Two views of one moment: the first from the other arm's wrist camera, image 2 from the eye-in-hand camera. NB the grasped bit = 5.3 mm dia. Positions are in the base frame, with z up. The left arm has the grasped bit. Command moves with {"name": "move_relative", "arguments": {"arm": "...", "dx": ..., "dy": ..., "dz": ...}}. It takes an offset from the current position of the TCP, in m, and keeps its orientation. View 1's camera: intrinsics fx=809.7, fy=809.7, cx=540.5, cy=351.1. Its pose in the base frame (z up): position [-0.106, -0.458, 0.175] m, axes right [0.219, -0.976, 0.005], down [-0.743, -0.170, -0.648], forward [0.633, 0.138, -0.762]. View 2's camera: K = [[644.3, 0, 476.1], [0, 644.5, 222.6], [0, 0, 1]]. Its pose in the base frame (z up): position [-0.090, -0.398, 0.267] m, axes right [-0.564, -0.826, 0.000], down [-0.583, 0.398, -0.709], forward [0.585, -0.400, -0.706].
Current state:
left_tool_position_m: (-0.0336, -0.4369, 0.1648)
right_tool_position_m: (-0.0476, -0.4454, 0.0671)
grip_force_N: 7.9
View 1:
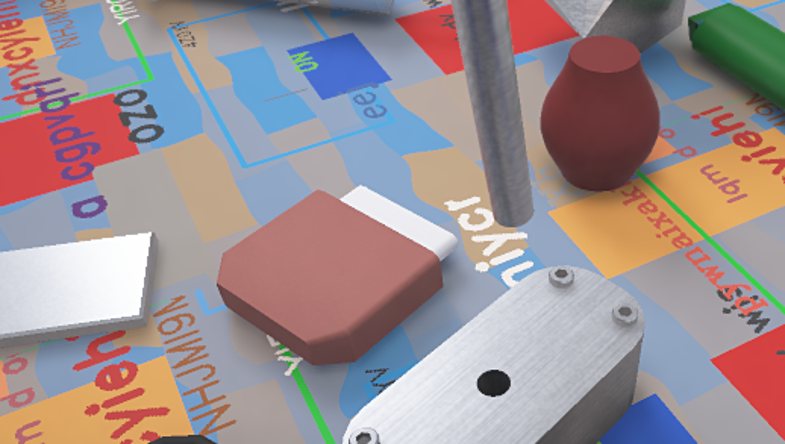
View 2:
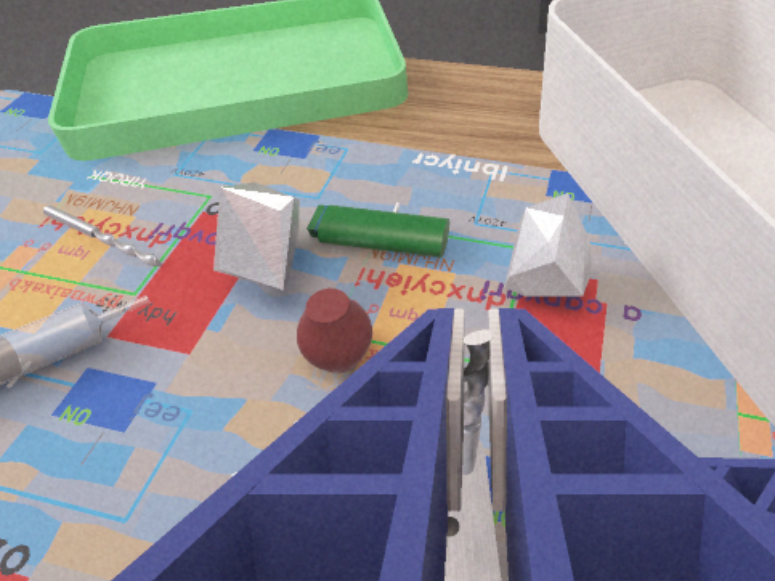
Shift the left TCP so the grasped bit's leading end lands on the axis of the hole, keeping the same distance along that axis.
{"name": "move_relative", "arguments": {"arm": "left", "dx": 0.0016, "dy": 0.0047, "dz": 0.0000}}
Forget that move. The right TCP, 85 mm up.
{"name": "move_relative", "arguments": {"arm": "right", "dx": 0.0000, "dy": 0.0000, "dz": 0.0850}}
